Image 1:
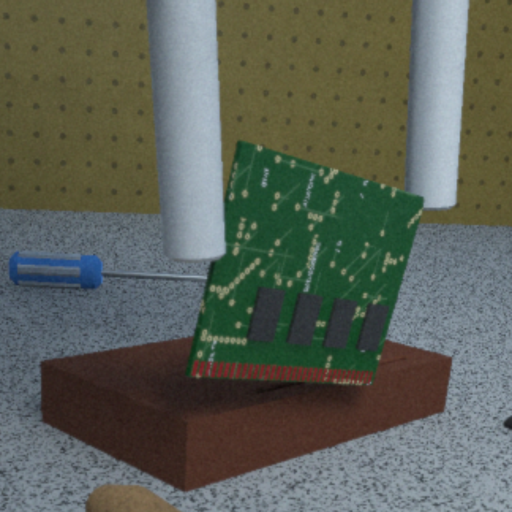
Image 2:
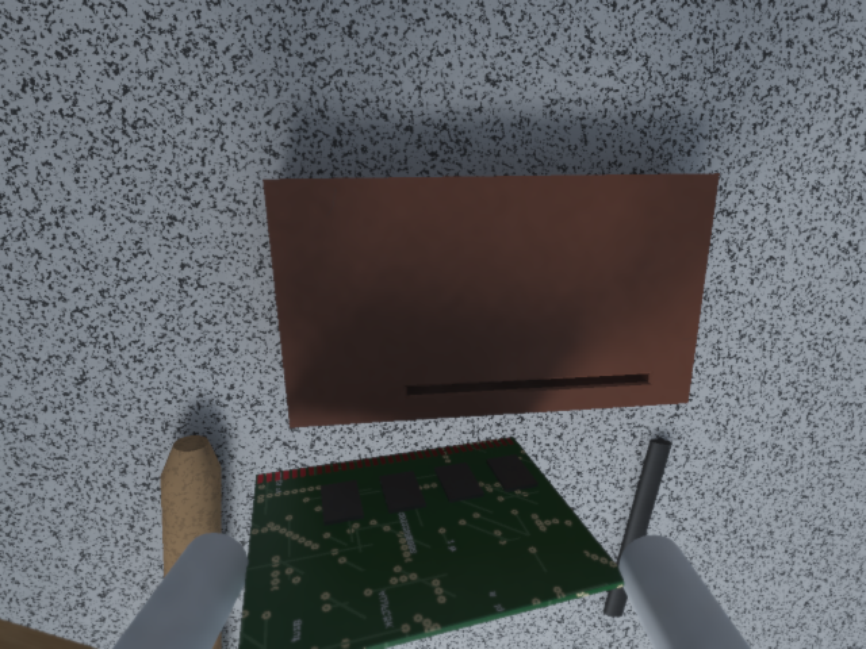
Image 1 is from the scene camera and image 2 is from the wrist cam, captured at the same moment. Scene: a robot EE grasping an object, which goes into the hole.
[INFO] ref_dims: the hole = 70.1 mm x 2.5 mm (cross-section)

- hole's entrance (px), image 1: [338, 372]
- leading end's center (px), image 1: [288, 381]
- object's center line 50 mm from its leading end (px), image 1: [340, 179]
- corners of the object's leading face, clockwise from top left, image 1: [189, 375], [364, 383], [369, 385], [193, 377]
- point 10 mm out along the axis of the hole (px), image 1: [342, 339]
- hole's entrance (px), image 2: [531, 385]
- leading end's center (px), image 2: [394, 456]
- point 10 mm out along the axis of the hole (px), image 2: [542, 399]
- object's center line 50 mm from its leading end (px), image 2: [451, 619]
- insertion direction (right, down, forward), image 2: [-0.10, -0.27, 0.96]
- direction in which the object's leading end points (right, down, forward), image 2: [-0.28, -0.31, 0.91]
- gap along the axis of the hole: 7.4 mm
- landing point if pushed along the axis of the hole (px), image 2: [393, 442]
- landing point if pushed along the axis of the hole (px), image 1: [285, 408]

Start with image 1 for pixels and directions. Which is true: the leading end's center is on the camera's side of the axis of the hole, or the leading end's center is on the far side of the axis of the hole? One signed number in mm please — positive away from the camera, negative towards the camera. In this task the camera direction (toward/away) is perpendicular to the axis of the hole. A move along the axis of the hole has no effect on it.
-39.8

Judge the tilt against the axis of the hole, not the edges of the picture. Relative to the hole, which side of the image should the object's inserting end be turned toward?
Right

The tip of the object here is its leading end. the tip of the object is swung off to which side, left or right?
left

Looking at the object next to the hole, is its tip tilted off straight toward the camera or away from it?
Its tip is tilted off toward the camera.

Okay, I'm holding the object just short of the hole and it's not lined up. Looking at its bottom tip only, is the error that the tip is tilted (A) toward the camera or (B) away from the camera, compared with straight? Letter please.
A

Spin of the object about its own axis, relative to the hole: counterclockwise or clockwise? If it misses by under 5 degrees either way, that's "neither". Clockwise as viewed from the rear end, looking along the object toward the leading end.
neither

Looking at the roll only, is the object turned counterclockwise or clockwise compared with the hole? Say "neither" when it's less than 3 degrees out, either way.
neither
